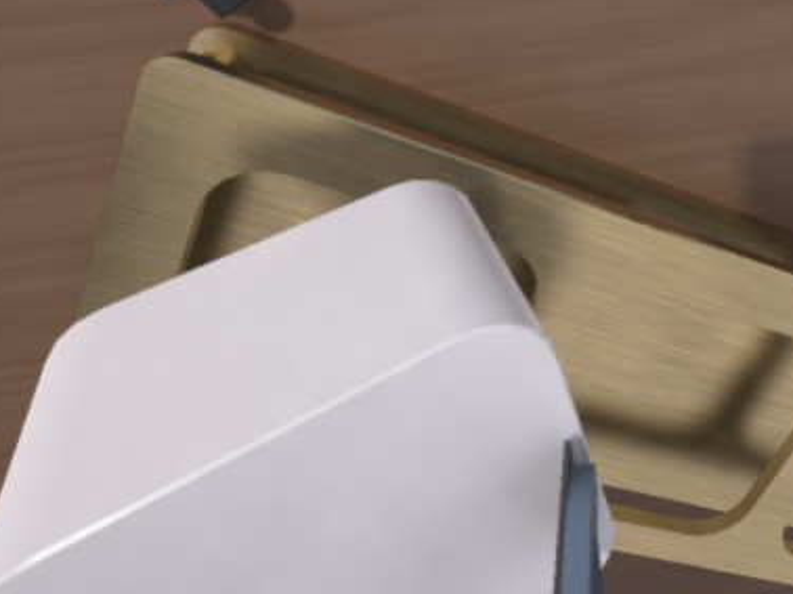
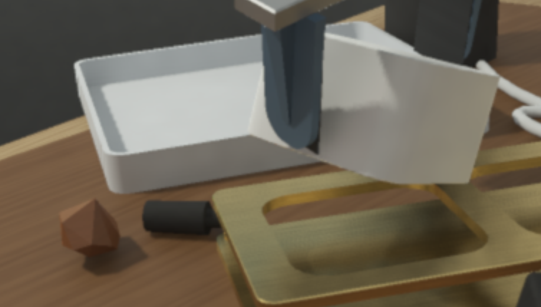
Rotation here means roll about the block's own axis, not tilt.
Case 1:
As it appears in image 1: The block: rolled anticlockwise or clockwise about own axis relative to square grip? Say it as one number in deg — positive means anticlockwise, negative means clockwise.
+10
